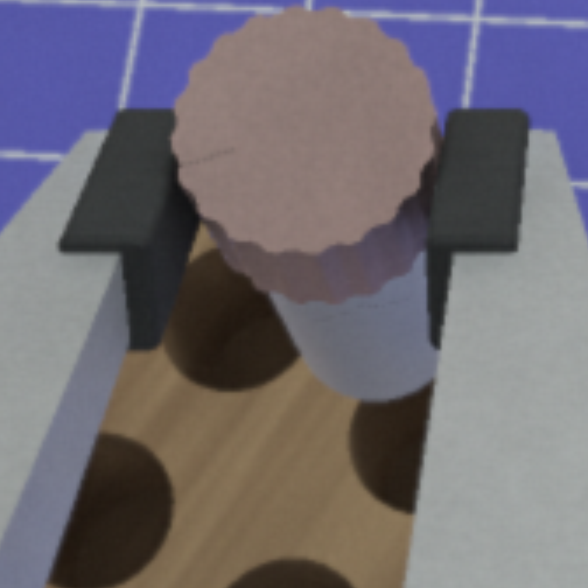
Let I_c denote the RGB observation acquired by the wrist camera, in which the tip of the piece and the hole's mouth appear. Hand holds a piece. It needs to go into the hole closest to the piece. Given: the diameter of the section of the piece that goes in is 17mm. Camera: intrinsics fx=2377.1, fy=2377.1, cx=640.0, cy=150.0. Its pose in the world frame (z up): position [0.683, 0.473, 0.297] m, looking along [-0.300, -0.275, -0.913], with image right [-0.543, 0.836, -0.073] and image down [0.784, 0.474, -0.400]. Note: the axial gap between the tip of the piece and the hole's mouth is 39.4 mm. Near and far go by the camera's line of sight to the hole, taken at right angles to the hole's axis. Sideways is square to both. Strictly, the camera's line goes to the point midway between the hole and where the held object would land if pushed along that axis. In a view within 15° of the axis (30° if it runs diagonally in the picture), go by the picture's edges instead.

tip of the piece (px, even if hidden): (378, 322)
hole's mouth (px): (429, 435)
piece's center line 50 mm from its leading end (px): (318, 165)
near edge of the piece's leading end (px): (411, 386)
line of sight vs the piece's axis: 16.4°
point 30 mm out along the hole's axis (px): (386, 354)
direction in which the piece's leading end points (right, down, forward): [0.00, 0.33, 0.94]
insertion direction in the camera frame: [0.07, 0.40, 0.91]
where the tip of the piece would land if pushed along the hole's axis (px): (436, 433)
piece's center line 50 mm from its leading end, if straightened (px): (275, 124)
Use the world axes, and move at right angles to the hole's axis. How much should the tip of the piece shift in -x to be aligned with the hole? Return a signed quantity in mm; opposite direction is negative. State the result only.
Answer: -1
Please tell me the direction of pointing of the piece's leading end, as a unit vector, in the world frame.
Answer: [-0.02, -0.10, -0.99]
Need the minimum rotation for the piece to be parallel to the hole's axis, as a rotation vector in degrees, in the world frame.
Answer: [6, -1, 0]
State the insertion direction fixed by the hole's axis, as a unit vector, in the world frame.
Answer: [0.00, 0.00, -1.00]
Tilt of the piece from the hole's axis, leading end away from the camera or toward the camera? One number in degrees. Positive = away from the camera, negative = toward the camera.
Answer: 5.9
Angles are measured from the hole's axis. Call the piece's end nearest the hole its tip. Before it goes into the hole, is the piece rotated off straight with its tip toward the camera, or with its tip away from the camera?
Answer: It's rotated with its tip away from the camera.
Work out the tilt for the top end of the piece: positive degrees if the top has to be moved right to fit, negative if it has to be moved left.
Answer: -1.8°
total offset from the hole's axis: 1 mm
